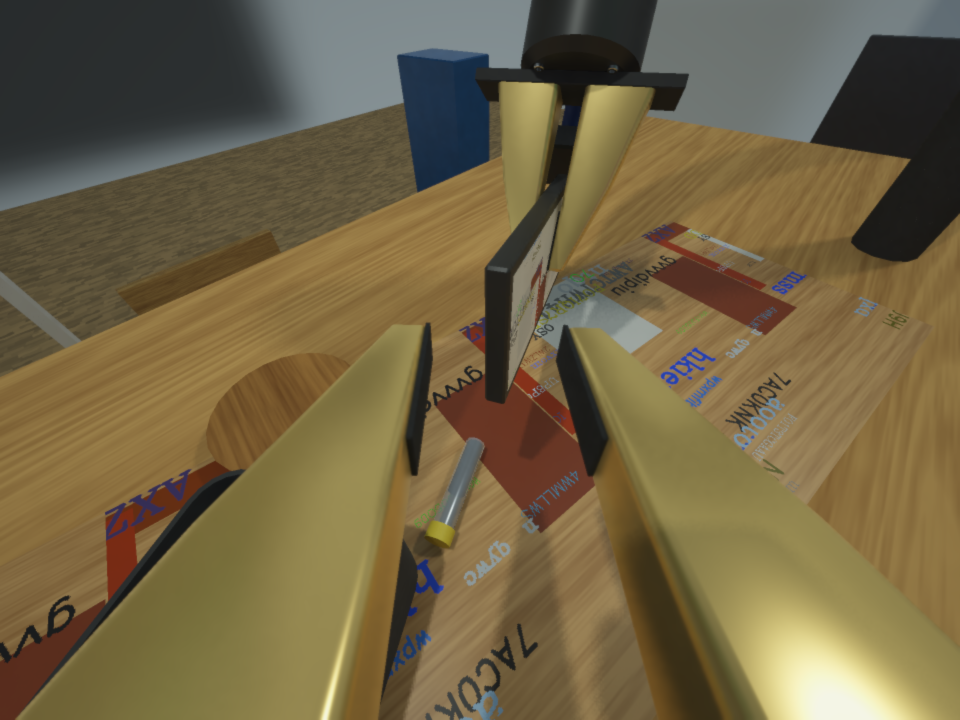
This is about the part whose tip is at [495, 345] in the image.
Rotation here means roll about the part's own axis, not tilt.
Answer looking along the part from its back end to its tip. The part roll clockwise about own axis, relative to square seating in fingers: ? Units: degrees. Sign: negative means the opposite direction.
+2

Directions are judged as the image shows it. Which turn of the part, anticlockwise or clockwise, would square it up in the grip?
Clockwise
